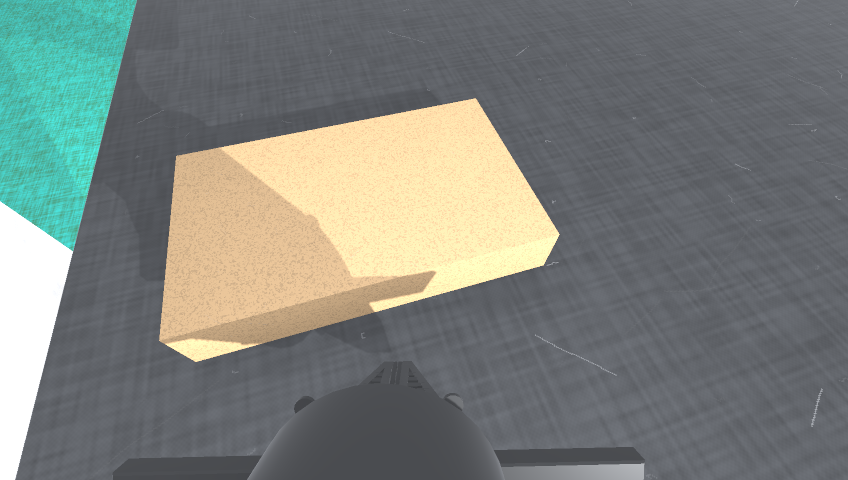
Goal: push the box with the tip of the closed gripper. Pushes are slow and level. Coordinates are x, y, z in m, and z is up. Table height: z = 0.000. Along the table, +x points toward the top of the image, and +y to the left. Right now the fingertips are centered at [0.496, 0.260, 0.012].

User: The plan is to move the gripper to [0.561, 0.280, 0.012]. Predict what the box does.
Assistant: It slides along with almost no turn.

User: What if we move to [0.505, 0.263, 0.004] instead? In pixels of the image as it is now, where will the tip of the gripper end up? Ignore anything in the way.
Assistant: [393, 354]

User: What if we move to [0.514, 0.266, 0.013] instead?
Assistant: [386, 330]
